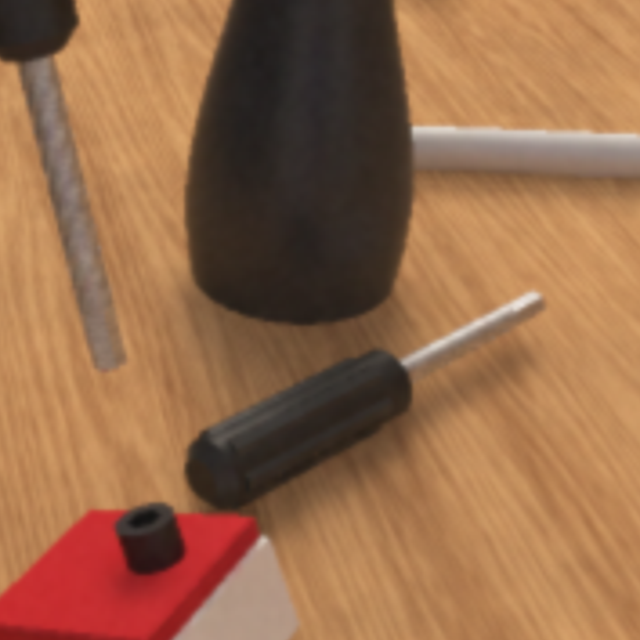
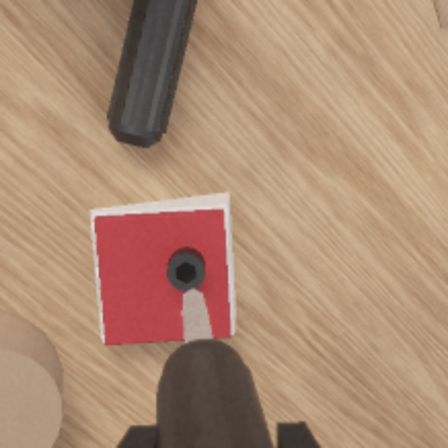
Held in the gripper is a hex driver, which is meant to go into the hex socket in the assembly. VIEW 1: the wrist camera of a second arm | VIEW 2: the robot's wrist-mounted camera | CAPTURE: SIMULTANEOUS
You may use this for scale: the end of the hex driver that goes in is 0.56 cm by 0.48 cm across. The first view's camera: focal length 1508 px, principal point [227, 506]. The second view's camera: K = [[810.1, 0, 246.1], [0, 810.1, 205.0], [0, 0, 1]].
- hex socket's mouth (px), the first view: [143, 518]
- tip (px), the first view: [110, 366]
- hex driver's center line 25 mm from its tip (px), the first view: [73, 213]
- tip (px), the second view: [192, 299]
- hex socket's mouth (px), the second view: [185, 272]
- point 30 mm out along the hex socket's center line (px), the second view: [182, 309]
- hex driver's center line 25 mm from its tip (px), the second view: [197, 332]
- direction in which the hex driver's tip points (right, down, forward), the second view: [-0.10, -0.15, 0.98]
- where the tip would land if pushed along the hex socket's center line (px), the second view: [194, 267]
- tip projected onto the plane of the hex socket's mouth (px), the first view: [160, 515]
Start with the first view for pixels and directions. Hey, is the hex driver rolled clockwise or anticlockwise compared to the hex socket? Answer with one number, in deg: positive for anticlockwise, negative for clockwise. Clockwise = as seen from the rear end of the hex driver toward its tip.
-2
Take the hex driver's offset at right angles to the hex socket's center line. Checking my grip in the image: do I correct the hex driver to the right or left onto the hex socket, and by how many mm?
Left, 2.8 mm
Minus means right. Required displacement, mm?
2.8 mm
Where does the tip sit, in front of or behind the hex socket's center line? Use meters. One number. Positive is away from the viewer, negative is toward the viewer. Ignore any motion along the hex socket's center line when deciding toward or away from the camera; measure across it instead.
-0.0006
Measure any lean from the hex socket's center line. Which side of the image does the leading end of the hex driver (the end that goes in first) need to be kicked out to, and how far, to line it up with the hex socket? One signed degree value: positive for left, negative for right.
-4°
